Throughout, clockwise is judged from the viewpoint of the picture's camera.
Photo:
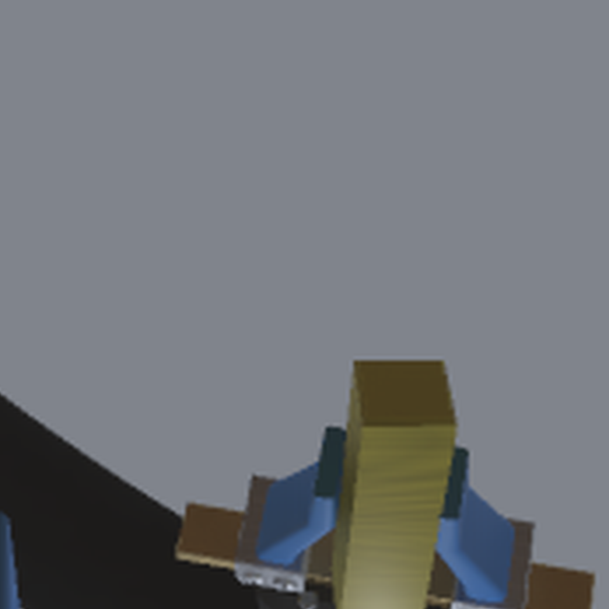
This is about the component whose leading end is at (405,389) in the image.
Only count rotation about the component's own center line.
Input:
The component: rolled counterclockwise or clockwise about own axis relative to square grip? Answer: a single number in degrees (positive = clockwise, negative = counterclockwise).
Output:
-13.9

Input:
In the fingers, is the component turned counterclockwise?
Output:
Yes
